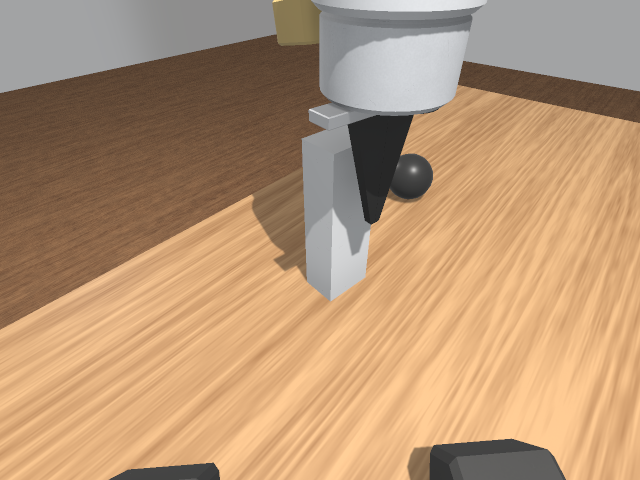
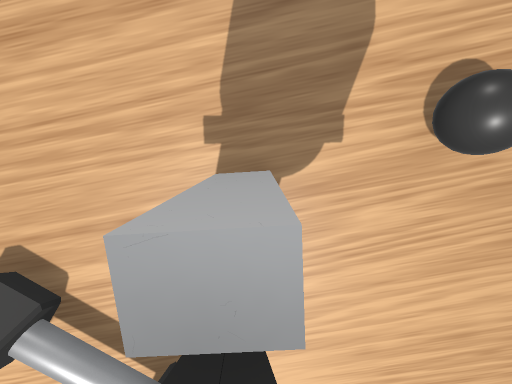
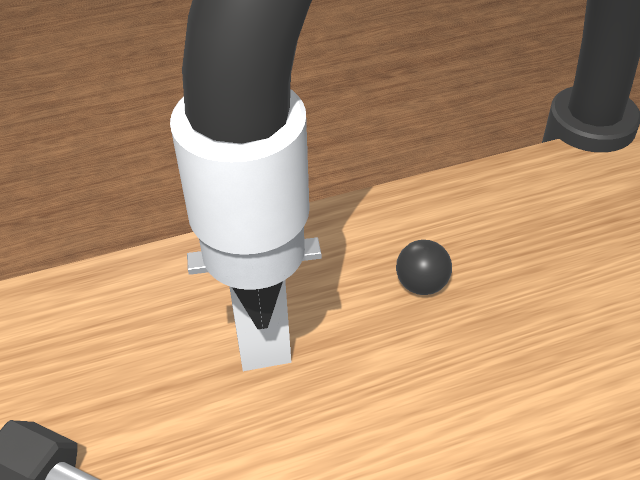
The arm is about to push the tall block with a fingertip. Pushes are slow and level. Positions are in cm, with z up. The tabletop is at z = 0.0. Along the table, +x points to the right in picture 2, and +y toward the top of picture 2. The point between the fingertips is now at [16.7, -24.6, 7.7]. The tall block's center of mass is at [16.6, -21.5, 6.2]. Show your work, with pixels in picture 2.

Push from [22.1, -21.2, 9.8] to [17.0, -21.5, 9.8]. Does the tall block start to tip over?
Center of mass: [236, 214]
Path: [400, 236] to [235, 245]
The push is 9.8 cm up, and the edge of the base is 2.0 cm past the center of mass.
Tipping takes table friction over about 0.2, and most tables have more.
Answer: Yes.
